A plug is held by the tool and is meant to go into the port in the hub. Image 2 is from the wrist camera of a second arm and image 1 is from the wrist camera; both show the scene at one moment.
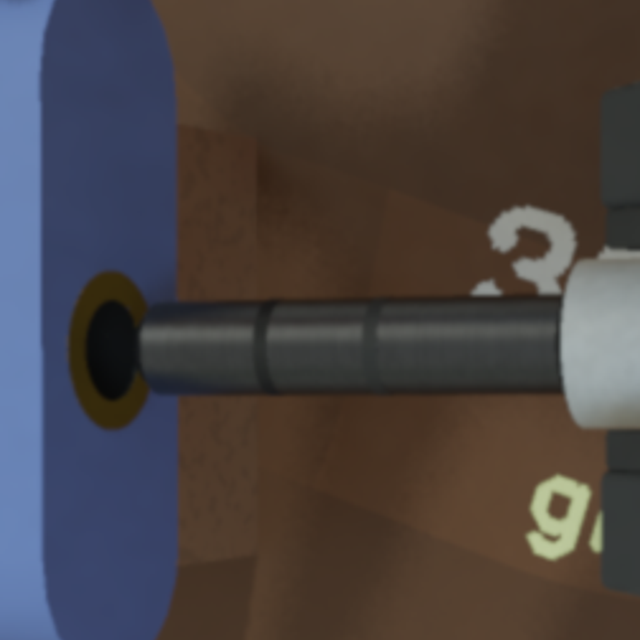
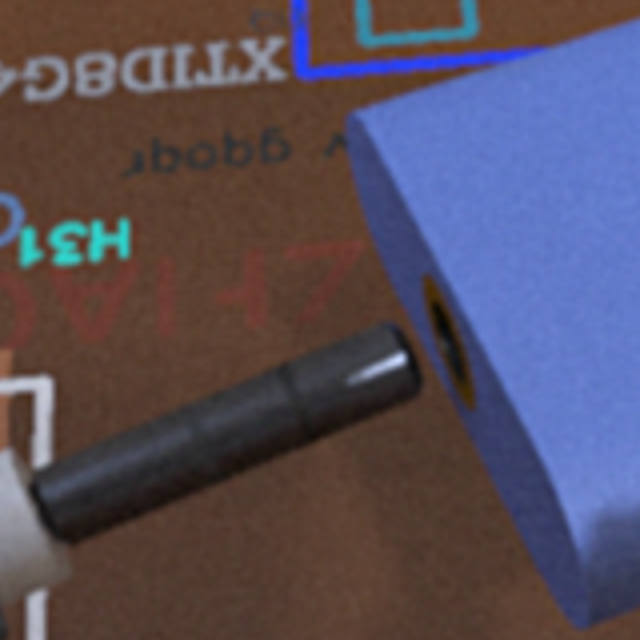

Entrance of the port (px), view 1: [112, 350]
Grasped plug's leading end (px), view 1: [148, 348]
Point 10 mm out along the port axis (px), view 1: [240, 348]
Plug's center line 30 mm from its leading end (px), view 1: [584, 343]
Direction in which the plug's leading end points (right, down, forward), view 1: [-0.91, 0.00, 0.42]
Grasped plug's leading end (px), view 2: [412, 354]
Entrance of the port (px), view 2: [449, 342]
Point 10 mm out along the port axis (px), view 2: [325, 386]
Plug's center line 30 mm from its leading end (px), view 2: [41, 513]
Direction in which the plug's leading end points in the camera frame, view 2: [0.91, -0.41, 0.11]
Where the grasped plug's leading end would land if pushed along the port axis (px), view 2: [449, 341]
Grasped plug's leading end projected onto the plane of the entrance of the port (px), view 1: [111, 349]
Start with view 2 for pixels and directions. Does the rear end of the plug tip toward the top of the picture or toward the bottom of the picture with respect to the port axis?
Down
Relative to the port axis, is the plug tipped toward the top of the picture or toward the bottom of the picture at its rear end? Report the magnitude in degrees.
Down, 4°
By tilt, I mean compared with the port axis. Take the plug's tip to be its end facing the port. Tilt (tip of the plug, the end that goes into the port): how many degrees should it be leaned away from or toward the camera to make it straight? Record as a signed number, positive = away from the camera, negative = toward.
5°
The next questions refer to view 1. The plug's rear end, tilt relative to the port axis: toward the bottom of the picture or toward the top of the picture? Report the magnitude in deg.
0°
